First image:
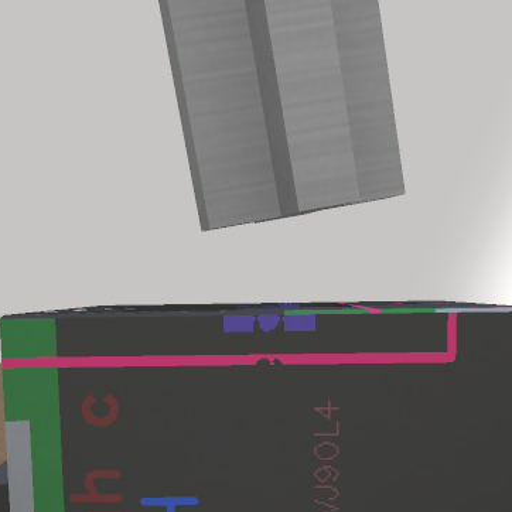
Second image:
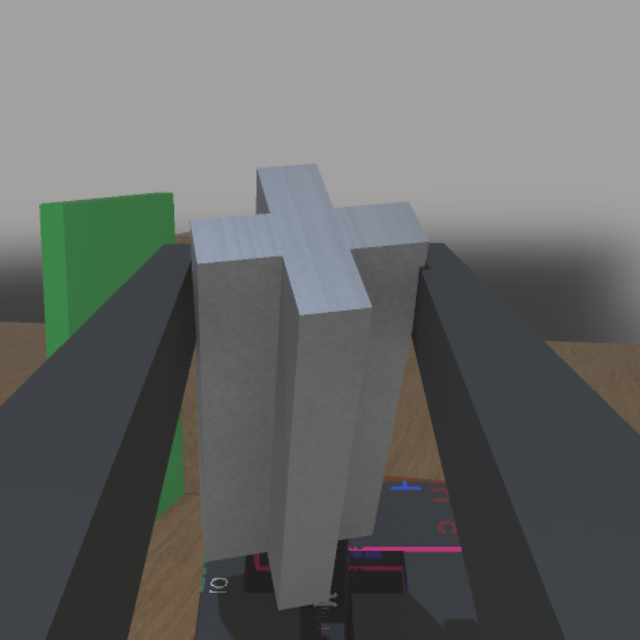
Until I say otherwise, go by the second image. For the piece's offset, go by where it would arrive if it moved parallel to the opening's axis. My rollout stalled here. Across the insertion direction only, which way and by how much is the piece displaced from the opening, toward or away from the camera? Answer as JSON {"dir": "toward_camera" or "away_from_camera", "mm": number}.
{"dir": "toward_camera", "mm": 0.9}
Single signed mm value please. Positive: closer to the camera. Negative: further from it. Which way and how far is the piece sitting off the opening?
0.9
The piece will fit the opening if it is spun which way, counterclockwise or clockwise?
clockwise
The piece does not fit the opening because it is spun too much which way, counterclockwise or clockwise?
counterclockwise
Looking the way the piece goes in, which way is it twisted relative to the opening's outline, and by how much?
Counterclockwise, 12°
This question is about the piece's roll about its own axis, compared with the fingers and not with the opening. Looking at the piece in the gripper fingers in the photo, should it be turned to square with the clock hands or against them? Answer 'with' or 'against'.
with
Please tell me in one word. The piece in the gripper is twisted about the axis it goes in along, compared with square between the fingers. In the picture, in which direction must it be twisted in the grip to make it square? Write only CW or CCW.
CW
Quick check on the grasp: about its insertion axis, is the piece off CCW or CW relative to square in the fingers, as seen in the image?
CCW
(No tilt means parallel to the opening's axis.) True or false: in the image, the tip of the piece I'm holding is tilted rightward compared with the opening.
False
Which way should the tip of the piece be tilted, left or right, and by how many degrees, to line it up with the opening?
Right, 3 degrees
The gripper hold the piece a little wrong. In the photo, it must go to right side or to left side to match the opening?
Right side
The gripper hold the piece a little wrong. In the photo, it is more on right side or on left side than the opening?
Left side
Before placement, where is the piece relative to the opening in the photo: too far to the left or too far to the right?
It's too far to the left.
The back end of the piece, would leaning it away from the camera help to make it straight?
Yes
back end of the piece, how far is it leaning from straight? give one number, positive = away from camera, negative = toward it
-9°
